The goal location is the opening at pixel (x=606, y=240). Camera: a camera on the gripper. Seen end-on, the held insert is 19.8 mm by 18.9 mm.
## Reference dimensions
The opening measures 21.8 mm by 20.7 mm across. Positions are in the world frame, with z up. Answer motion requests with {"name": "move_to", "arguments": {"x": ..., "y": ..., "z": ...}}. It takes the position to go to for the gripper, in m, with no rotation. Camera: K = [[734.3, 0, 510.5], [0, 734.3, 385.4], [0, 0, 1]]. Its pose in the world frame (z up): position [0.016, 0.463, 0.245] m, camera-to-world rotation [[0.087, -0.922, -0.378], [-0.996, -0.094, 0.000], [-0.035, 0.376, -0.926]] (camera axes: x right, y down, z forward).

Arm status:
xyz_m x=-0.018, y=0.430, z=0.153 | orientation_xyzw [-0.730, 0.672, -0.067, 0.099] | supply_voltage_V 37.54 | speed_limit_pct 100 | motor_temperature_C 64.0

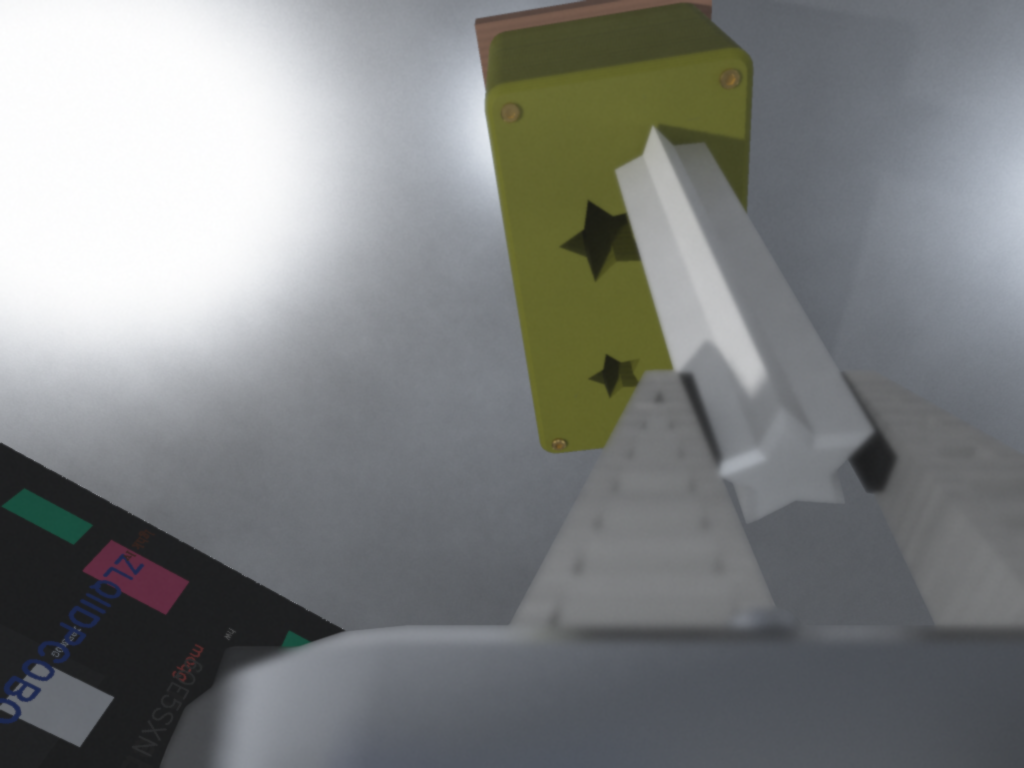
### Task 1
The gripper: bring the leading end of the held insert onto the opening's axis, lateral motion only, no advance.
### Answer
{"name": "move_to", "arguments": {"x": -0.036, "y": 0.439, "z": 0.149}}
